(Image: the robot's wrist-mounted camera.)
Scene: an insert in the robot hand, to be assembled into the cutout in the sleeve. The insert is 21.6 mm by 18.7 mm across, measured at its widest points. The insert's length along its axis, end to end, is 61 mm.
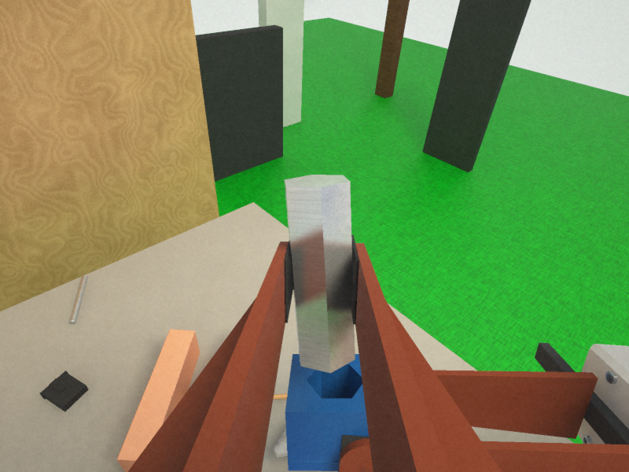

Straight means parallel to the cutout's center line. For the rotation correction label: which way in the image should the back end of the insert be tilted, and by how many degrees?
Right, 2°
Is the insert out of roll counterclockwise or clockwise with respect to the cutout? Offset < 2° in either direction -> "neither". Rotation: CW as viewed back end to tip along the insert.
clockwise
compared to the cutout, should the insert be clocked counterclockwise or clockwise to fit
counterclockwise
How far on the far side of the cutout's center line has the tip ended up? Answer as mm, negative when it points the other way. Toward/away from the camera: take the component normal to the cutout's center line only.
-4.3
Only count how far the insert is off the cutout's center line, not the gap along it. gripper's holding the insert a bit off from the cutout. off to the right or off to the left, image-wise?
to the left
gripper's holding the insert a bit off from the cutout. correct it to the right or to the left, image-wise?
to the right
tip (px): (325, 353)
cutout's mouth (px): (335, 380)
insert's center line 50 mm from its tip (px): (318, 216)
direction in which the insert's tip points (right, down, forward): [0.06, 0.94, 0.32]
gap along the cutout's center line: 15.0 mm
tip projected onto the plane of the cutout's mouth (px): (326, 388)
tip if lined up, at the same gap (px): (335, 346)
